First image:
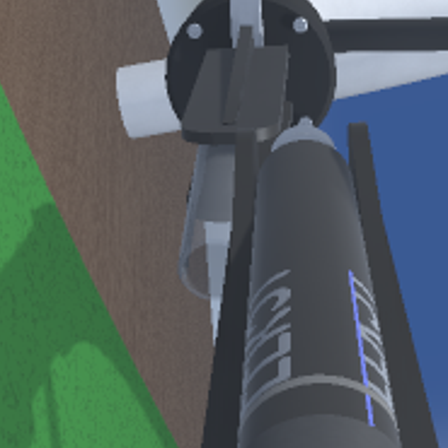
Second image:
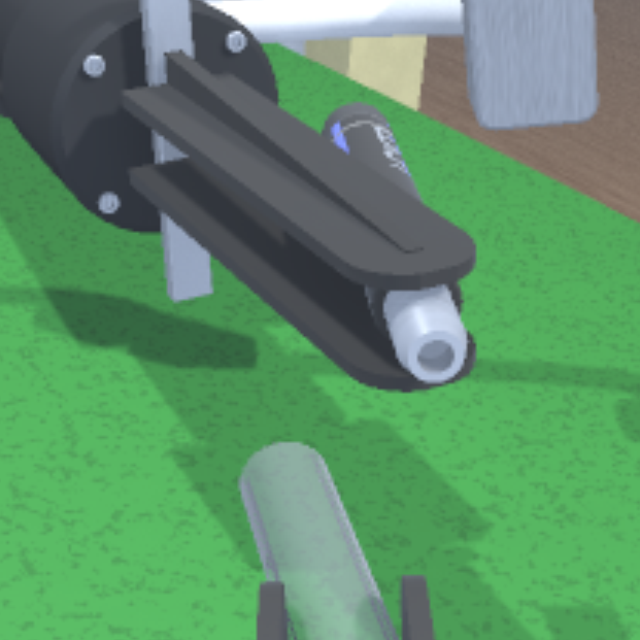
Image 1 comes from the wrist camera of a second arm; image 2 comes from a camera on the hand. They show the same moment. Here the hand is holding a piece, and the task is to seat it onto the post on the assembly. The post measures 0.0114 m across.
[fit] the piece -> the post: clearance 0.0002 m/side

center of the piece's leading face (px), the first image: (214, 270)
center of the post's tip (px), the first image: (303, 148)
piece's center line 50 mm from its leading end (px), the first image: (226, 158)
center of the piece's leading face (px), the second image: (283, 479)
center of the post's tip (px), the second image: (436, 356)
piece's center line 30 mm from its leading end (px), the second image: (324, 591)
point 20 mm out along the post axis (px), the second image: (459, 421)
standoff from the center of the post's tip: 3.1 mm
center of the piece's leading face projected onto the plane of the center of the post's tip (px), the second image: (282, 469)
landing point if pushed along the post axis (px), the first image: (213, 277)
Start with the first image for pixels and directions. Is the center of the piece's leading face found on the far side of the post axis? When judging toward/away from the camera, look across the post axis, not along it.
yes
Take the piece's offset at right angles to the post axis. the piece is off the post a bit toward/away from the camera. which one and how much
away, 26.5 mm
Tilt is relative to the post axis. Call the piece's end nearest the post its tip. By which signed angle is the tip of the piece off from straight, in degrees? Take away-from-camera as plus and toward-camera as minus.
+7°
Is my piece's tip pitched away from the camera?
Yes.
